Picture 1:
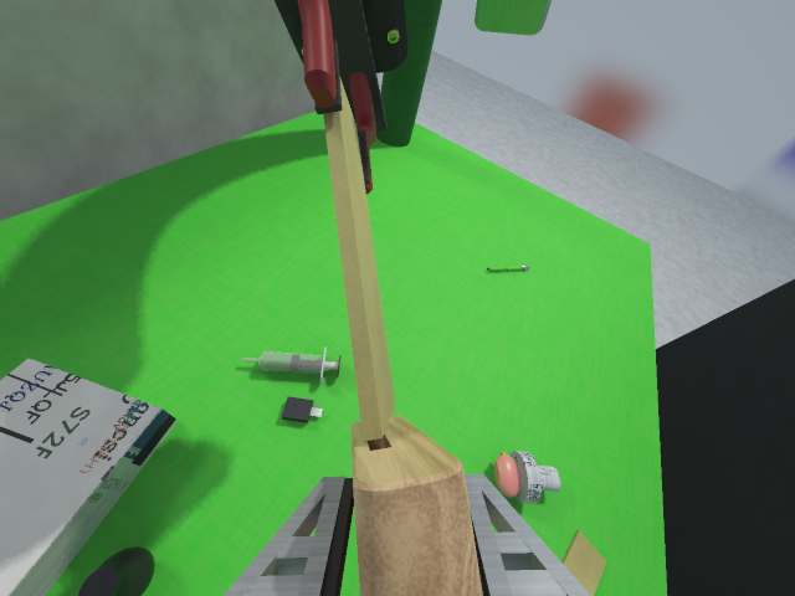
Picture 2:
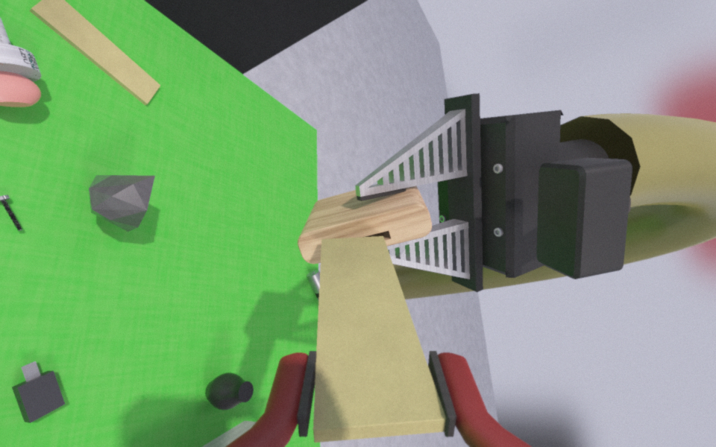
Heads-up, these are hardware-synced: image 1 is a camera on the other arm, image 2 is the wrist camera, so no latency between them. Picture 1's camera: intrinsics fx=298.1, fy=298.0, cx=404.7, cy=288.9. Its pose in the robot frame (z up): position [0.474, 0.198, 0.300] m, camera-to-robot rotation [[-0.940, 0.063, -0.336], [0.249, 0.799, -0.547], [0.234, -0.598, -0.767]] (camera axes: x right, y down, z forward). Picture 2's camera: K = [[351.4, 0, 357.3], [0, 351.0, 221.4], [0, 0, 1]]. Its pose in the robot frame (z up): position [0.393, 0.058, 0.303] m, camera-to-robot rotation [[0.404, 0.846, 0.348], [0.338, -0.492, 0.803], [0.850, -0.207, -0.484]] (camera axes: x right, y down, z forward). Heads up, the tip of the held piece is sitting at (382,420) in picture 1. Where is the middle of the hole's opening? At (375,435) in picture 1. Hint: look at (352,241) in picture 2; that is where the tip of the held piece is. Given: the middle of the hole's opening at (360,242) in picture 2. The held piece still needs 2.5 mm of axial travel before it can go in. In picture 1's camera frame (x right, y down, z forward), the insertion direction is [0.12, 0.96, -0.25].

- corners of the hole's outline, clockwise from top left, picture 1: (363,426), (378,424), (392,447), (369,451)
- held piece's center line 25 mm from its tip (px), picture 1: (369,322)
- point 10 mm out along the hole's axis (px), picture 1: (371,391)
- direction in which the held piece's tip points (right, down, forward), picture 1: [0.15, 0.98, -0.15]
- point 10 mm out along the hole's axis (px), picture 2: (359,251)
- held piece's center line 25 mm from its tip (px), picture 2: (356,268)
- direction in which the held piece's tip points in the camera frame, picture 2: [-0.08, -0.38, 0.92]
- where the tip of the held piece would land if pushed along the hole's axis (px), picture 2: (352,239)
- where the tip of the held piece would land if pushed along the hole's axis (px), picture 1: (383,431)
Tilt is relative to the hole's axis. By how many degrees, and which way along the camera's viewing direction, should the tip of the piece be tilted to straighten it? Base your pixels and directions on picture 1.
6° toward the camera
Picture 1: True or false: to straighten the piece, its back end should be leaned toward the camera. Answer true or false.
false
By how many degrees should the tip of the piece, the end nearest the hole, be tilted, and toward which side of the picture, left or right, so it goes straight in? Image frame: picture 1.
2° to the left
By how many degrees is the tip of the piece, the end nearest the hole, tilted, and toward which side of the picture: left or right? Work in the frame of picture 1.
2° to the right
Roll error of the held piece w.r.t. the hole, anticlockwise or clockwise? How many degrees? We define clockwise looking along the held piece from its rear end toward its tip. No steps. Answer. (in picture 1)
15° clockwise
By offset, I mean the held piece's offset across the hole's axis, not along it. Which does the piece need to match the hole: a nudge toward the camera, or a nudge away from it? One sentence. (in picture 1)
It needs a nudge toward the camera.
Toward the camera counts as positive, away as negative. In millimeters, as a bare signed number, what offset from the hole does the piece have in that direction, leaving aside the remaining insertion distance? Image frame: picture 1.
-3.0
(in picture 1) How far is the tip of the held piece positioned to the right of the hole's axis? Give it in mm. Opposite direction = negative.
2.1
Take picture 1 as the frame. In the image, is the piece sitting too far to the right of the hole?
Yes
